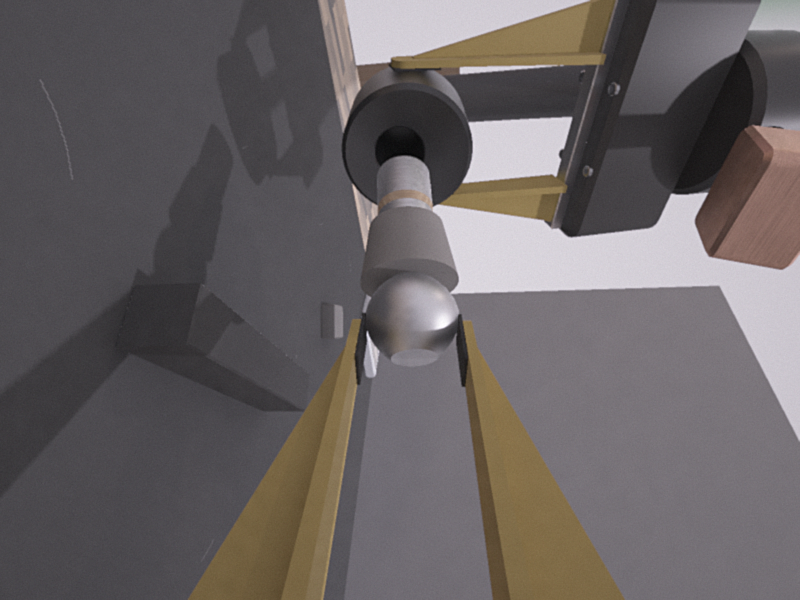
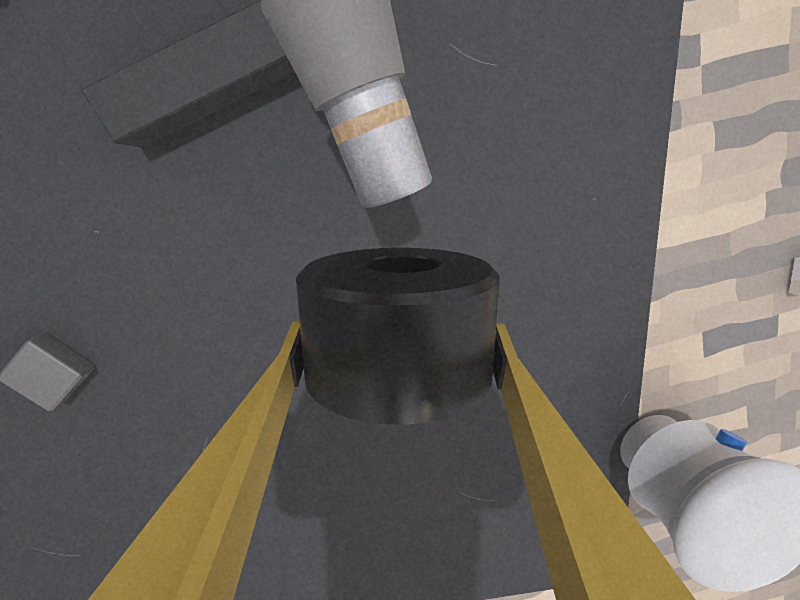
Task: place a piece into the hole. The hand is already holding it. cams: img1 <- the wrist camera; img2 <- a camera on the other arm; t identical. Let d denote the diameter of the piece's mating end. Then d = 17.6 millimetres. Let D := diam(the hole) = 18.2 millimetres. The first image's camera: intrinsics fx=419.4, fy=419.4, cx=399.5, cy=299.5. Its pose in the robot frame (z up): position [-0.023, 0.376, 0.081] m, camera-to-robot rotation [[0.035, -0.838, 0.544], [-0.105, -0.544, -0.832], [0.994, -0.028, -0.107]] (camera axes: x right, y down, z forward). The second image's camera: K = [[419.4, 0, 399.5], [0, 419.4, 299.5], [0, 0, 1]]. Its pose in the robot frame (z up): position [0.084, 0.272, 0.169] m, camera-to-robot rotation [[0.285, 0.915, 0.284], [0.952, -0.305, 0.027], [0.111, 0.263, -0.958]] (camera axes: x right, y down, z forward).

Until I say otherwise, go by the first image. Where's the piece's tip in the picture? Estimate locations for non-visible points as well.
x=403, y=175
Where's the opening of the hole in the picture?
x=399, y=152
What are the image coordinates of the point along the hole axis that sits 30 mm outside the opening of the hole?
x=398, y=190
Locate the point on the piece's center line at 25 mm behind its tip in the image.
x=406, y=234
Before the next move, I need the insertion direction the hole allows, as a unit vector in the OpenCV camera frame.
[0.01, -0.65, 0.76]
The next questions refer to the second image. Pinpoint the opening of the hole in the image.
x=402, y=263
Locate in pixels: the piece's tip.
x=397, y=194
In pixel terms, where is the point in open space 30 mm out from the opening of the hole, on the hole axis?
x=401, y=134
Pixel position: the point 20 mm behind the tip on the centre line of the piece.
x=365, y=106
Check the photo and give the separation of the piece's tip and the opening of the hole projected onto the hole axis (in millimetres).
16.9 mm
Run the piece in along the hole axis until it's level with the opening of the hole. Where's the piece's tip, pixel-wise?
x=398, y=264
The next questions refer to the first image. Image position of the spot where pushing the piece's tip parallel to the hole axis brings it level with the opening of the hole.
x=403, y=155
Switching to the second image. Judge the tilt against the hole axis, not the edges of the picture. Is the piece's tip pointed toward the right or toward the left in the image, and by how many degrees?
Toward the right, 20°
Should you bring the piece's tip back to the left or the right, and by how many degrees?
The left, 20°
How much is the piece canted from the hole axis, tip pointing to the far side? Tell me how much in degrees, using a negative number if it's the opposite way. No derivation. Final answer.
4
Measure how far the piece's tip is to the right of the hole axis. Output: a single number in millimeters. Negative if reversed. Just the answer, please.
-1.1
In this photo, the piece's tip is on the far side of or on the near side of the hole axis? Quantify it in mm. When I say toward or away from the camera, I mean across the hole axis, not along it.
near side, 1.4 mm
